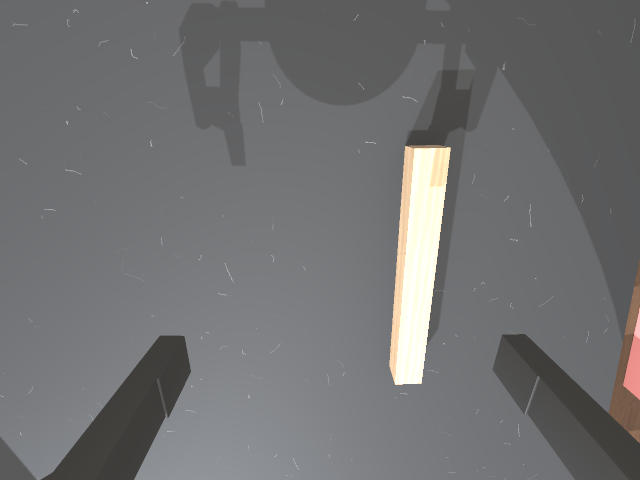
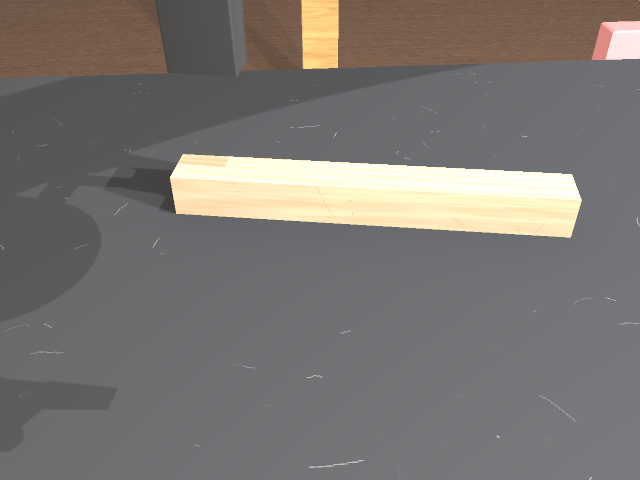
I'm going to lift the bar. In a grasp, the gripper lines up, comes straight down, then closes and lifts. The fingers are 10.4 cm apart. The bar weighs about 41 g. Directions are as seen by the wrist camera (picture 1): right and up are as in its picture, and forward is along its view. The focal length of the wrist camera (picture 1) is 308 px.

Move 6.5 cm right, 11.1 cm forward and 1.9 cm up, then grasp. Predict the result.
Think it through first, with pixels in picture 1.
Open fingertips: [350, 267] and [498, 267]
Their height above the table: 0.7 cm
Way in: clear.
The fingers overlap it by 1.2 cm from their tips.
Width at the pads: 2.0 cm
Once gripped, the pads press on it head-on.
Weight: about 41 g
Center of mass: [414, 277], 0.6 cm horizontally from the middle of where it's gripped
The pads can hold that.
Answer: It's held firmly, and lifts cleanly.
